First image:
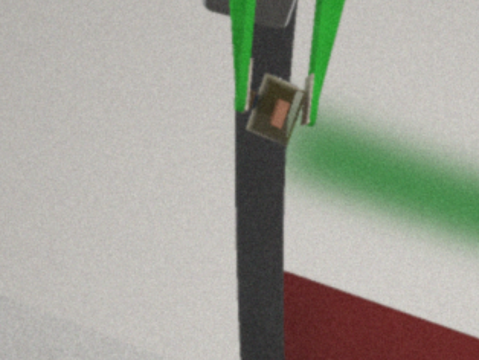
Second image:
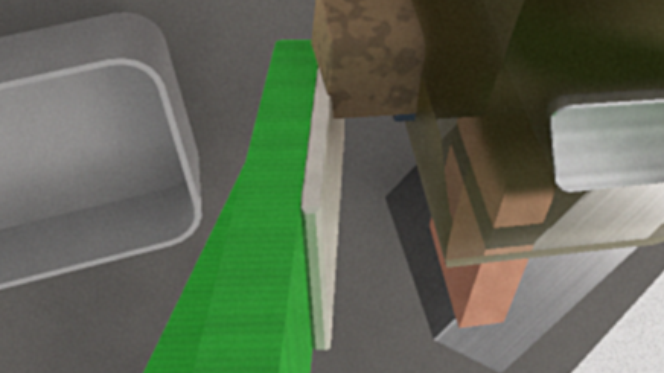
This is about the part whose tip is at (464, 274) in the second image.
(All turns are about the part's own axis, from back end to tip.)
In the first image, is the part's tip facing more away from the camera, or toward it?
Toward
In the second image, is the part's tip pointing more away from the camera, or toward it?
Away
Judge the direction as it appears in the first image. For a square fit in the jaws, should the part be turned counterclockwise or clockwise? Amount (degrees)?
Counterclockwise, 11°
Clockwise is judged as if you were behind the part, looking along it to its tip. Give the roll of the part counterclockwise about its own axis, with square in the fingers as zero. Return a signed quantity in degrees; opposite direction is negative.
+11
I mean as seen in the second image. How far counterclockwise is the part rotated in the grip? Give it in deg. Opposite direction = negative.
+11
